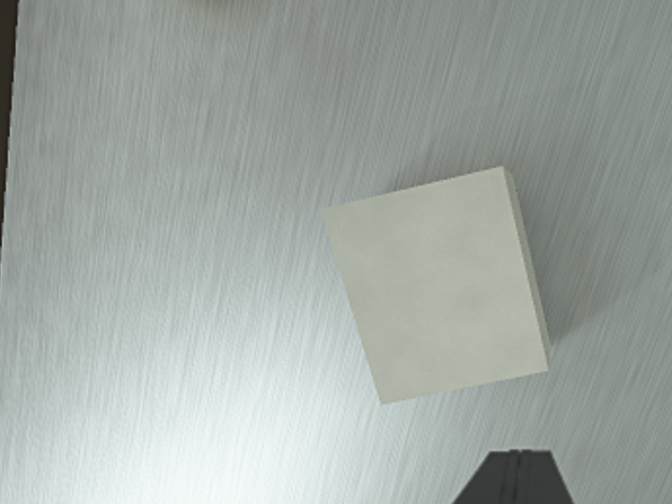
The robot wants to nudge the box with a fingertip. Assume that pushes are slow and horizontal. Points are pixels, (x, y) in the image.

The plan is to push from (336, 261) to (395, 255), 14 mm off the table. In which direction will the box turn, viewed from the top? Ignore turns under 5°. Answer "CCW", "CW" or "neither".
CW
